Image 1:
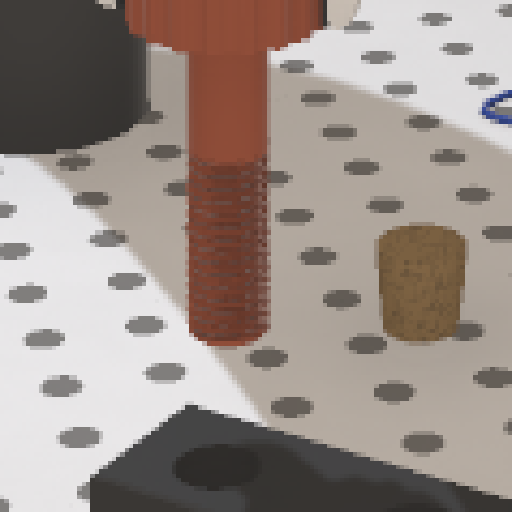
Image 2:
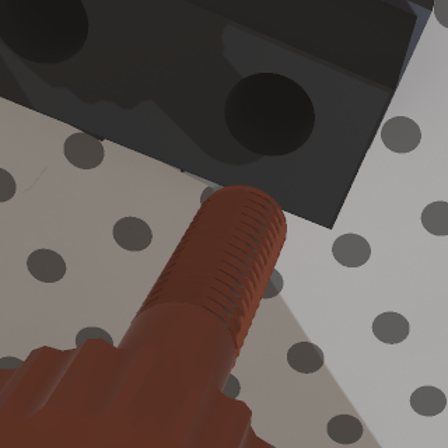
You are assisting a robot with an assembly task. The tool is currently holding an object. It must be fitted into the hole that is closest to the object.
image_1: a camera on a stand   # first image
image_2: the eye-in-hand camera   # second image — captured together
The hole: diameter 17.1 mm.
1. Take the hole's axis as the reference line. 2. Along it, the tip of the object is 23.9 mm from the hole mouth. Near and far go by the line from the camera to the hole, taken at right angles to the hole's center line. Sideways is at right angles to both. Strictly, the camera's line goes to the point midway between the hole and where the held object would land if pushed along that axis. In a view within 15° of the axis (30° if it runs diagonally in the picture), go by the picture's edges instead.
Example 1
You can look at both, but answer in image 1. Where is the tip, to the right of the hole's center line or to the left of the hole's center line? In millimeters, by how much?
2.2 mm right
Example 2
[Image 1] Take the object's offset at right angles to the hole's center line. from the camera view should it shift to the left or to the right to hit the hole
to the left
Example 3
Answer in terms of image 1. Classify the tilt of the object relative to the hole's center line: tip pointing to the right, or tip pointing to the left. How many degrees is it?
0°
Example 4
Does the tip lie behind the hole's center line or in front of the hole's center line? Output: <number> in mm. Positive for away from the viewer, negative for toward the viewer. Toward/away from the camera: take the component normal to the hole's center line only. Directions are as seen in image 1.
10.6
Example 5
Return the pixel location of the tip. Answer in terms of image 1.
[228, 329]
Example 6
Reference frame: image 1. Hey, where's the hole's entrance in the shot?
[217, 466]
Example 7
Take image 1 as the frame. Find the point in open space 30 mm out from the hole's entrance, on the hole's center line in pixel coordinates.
[217, 327]
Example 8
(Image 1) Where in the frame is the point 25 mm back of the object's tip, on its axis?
[228, 212]
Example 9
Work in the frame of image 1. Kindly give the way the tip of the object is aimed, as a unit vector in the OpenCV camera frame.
[-0.03, 0.96, 0.27]
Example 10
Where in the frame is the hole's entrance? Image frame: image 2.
[269, 114]
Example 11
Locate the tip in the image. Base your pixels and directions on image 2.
[243, 224]
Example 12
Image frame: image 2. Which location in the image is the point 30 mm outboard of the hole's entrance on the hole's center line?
[231, 182]
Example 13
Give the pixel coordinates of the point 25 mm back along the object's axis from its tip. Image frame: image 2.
[205, 299]
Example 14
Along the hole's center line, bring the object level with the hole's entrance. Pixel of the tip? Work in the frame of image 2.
[271, 166]
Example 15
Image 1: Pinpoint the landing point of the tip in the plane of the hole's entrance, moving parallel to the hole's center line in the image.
[229, 438]
